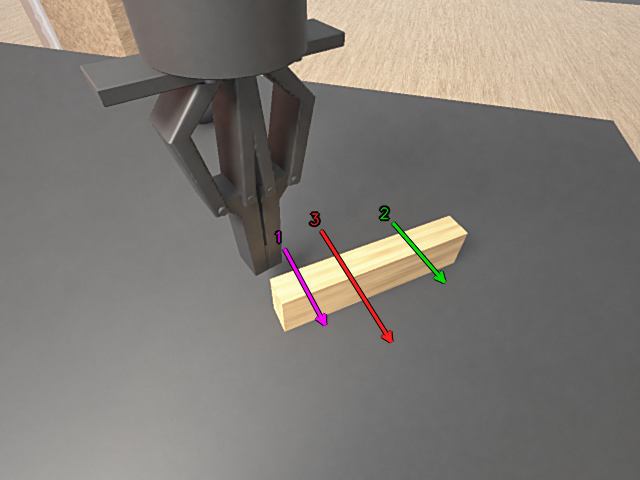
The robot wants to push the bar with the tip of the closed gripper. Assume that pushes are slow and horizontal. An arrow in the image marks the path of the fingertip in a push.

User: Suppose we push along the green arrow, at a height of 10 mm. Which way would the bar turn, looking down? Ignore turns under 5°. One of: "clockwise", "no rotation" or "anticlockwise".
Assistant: clockwise
